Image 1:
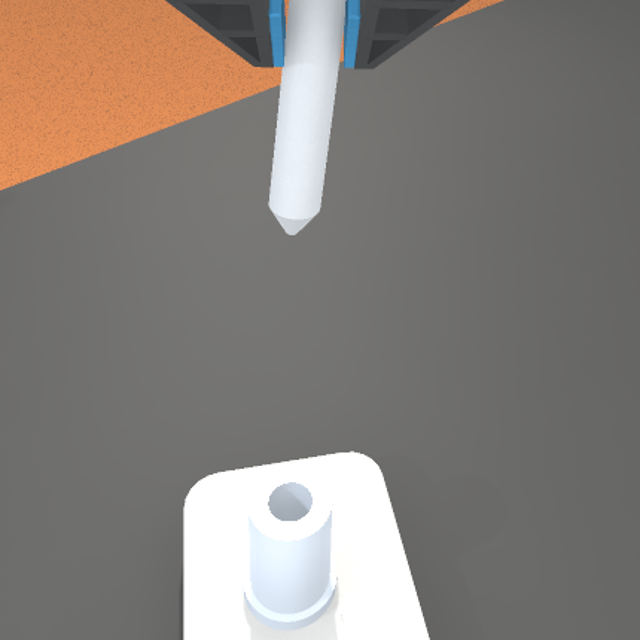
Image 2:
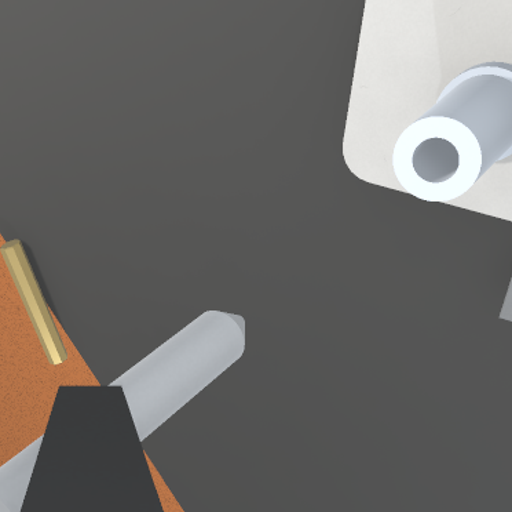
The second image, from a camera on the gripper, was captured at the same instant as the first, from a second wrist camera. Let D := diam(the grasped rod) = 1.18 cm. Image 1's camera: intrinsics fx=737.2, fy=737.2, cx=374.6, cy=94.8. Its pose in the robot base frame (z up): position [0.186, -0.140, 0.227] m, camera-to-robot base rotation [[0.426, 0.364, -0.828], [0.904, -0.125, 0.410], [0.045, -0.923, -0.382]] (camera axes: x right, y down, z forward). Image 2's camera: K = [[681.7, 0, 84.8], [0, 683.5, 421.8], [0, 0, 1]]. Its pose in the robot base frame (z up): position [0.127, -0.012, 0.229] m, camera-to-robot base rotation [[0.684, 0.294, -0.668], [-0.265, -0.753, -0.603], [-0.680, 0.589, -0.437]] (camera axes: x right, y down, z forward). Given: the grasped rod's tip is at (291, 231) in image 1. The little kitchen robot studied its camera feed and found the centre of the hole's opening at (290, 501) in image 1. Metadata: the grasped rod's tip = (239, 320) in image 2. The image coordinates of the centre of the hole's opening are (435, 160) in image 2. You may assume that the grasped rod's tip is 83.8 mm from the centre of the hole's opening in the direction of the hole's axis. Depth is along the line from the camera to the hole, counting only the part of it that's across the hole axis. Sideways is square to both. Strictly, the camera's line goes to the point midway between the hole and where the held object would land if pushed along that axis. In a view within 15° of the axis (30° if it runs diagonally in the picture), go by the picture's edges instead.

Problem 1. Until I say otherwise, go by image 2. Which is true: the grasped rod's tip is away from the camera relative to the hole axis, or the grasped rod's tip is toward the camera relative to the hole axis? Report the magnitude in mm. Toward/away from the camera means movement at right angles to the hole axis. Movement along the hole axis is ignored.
Away, 1.4 mm
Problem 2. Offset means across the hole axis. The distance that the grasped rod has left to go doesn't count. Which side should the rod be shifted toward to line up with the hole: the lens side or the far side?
the lens side
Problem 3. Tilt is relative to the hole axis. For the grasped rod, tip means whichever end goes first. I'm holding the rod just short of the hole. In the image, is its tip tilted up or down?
Down
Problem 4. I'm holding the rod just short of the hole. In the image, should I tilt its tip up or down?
Up
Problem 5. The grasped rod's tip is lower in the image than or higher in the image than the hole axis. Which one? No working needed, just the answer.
Higher
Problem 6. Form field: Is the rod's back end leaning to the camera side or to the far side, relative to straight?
The back end leans 5° to the camera side.
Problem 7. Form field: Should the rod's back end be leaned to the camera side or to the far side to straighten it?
The back end should be leaned 5° to the far side.
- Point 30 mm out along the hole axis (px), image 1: (290, 418)
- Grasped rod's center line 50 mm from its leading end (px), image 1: (315, 27)
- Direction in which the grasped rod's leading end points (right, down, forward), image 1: [-0.14, 0.92, 0.37]
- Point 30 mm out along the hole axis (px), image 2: (379, 212)
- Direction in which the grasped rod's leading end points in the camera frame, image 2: [0.68, -0.53, 0.51]
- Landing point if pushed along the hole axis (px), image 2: (422, 155)
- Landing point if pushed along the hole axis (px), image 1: (291, 489)
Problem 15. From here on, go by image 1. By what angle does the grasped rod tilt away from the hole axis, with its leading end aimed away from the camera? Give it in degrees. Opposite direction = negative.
0
